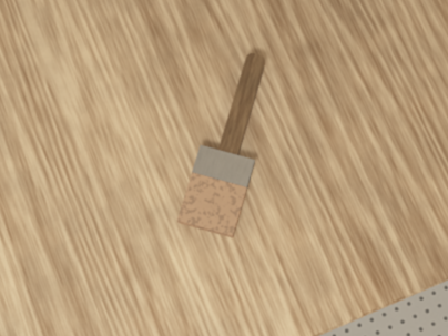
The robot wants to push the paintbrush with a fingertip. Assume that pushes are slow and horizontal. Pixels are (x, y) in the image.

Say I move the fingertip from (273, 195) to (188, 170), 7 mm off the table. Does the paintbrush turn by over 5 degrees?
Yes.
